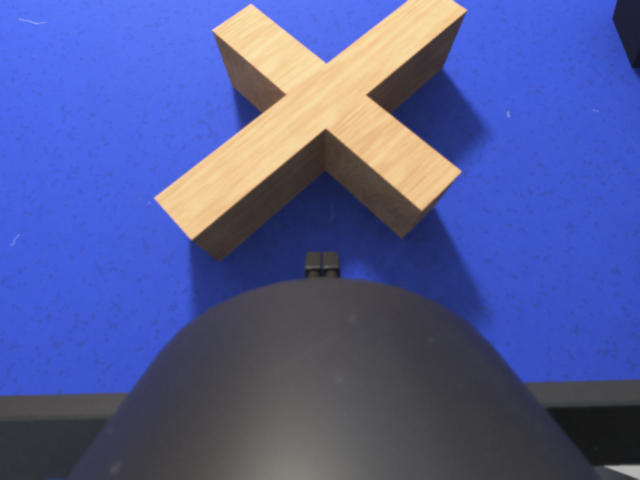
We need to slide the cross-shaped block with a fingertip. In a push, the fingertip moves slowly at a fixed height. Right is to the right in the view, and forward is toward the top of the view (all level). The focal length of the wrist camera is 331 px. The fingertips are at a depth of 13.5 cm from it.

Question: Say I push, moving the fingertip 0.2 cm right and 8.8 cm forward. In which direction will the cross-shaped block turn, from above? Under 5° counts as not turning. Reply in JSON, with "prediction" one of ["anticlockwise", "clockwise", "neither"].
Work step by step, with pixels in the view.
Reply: The push goes from (322, 270) to (327, 95).
In the view, it goes mostly up.
The center of mass is at (326, 120).
The push's line passes through the center of mass.
Pushing up, through the center of mass, slides it with almost no turn.
Answer: {"prediction": "neither"}

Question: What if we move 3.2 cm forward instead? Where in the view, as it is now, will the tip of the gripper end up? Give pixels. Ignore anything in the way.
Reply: (322, 198)

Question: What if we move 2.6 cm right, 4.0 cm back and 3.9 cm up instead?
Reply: (421, 391)

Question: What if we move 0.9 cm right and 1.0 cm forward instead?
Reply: (344, 247)
